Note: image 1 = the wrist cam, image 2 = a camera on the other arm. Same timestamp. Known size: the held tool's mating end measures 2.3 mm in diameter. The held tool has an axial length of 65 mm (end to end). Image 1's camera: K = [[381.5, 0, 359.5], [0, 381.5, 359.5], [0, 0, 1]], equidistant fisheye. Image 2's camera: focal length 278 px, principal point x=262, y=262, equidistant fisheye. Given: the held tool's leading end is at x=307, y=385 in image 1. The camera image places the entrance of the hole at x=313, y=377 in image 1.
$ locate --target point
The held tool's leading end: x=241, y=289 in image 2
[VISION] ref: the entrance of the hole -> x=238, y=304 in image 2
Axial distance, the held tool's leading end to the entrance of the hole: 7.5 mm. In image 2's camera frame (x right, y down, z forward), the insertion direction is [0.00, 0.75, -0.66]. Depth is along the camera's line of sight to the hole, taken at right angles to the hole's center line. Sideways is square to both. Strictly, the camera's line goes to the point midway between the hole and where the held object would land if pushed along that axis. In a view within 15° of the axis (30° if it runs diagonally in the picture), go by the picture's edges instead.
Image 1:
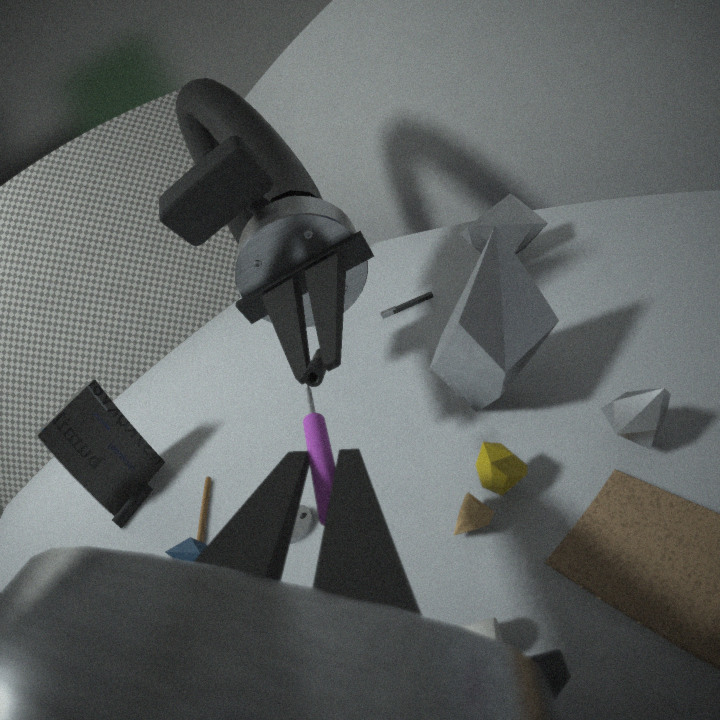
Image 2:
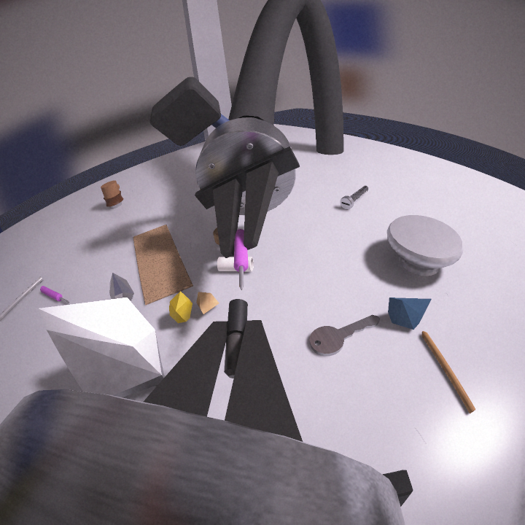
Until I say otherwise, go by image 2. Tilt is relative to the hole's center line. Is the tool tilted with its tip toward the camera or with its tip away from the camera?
It's tilted 19.9° with its tip toward the camera.
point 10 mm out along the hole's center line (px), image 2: x=239, y=285
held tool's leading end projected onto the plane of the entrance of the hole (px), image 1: x=310, y=378
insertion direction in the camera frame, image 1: [0.04, -0.30, 0.95]
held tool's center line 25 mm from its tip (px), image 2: x=241, y=263

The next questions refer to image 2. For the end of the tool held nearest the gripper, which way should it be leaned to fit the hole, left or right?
right

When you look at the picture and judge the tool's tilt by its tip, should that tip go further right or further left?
The tip should go further left.
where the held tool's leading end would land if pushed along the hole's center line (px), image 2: x=240, y=303
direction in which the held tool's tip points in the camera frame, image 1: [-0.21, -0.51, 0.83]

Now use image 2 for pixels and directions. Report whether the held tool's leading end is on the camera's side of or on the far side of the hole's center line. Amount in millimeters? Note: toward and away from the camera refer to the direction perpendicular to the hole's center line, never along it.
0.4 mm to the camera's side

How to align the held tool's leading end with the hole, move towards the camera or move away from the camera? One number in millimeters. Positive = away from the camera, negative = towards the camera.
0.4
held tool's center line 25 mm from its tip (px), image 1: x=315, y=426
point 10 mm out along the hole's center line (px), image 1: x=309, y=386

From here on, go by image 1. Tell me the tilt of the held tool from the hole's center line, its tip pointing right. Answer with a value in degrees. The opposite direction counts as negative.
-19.0
